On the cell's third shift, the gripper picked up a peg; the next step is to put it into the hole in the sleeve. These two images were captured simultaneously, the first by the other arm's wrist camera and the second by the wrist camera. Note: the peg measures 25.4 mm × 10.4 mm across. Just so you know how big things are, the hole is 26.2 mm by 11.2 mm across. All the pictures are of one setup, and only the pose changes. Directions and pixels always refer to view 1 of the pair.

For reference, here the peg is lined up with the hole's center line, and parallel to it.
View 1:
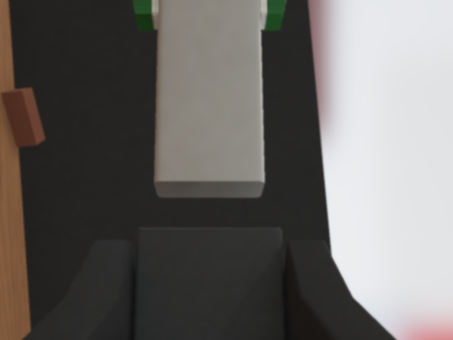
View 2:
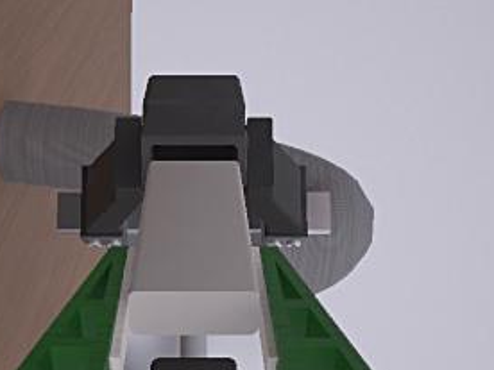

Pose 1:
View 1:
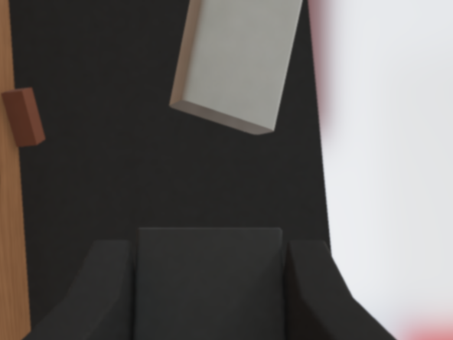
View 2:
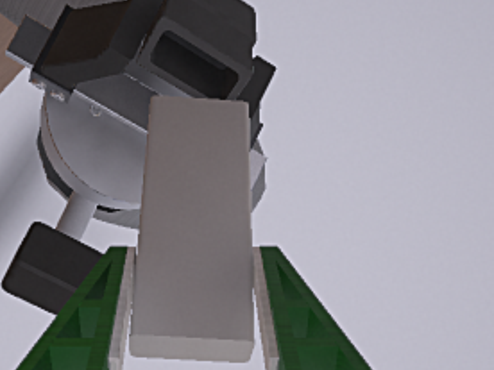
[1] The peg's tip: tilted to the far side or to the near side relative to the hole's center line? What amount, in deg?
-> far side, 17°
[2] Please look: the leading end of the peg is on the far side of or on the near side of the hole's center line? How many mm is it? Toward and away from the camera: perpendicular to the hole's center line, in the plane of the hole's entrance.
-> 0 mm
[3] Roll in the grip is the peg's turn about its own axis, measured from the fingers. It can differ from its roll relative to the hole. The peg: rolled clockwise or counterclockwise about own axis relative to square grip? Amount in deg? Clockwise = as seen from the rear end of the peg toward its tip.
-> clockwise, 4°
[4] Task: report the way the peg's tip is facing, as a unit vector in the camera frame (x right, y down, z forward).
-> [-0.21, 0.97, 0.09]
